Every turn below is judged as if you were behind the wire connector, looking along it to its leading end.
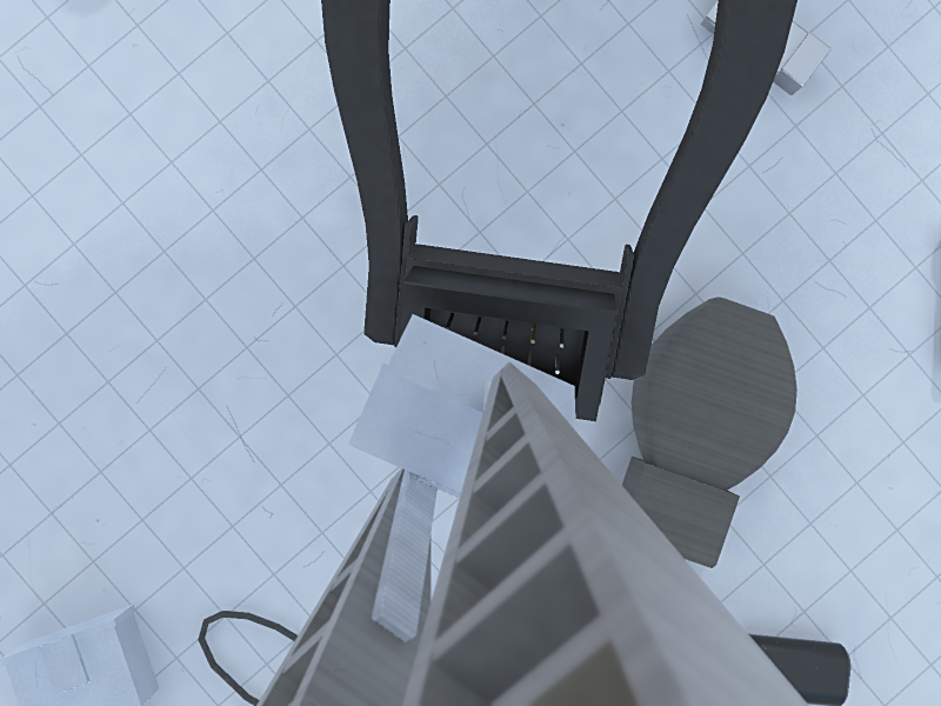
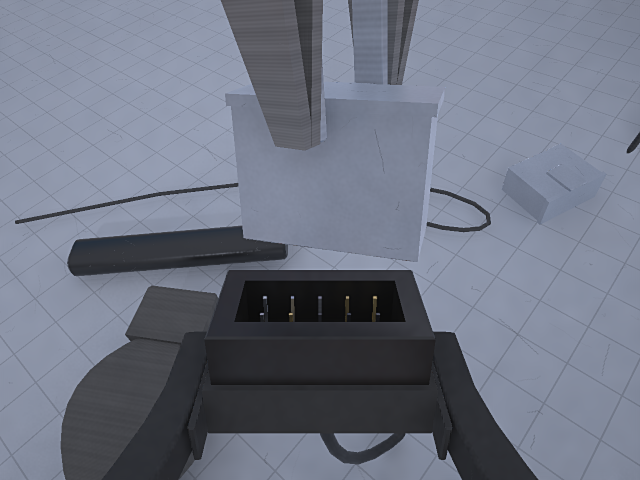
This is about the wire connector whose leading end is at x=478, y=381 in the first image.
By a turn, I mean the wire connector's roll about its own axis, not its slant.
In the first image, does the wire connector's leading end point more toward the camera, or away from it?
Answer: away

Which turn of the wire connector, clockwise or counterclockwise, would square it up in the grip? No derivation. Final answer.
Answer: clockwise
